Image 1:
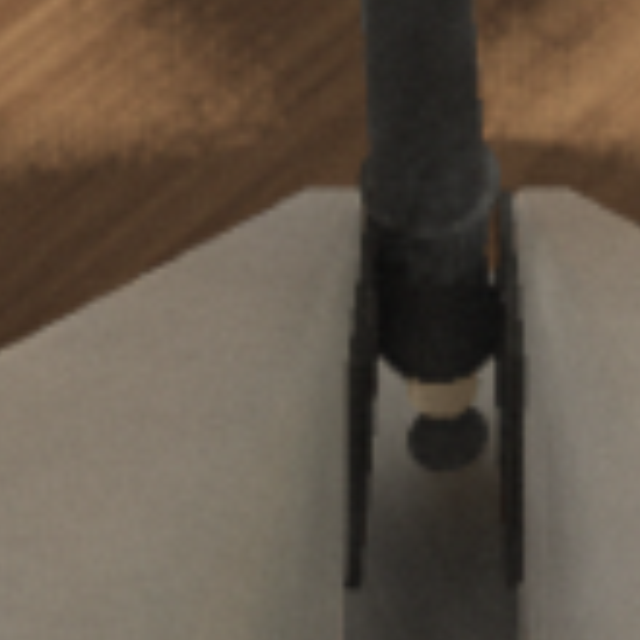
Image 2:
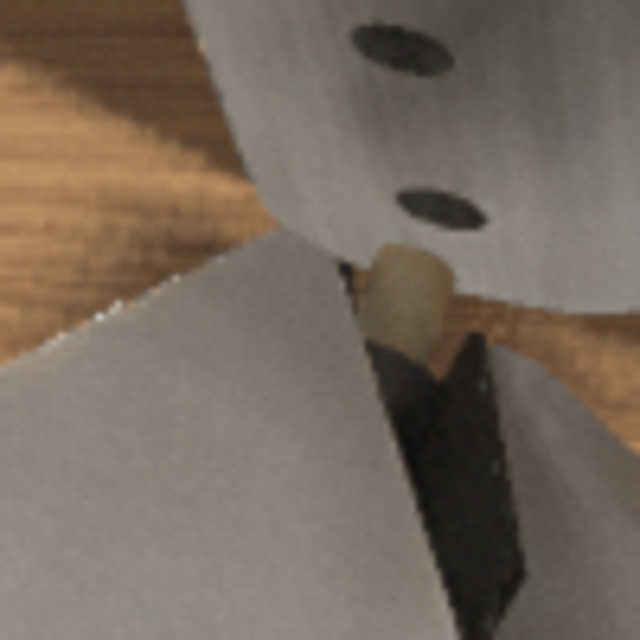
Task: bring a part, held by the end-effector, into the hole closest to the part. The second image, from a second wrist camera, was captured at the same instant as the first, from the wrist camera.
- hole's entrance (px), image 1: (448, 436)
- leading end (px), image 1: (442, 387)
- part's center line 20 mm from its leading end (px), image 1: (429, 190)
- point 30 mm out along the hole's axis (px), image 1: (376, 119)
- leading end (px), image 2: (418, 264)
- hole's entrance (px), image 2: (441, 209)
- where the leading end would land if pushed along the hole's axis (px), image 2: (430, 219)
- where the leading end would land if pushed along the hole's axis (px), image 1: (448, 411)
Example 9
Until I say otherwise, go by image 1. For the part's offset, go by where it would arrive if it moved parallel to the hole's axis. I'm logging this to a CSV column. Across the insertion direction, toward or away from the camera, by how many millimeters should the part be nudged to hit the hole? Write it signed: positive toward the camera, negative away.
1.7
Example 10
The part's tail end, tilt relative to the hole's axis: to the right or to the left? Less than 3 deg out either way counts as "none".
right
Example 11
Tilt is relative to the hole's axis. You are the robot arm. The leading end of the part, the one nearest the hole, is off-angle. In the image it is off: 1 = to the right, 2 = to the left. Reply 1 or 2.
2
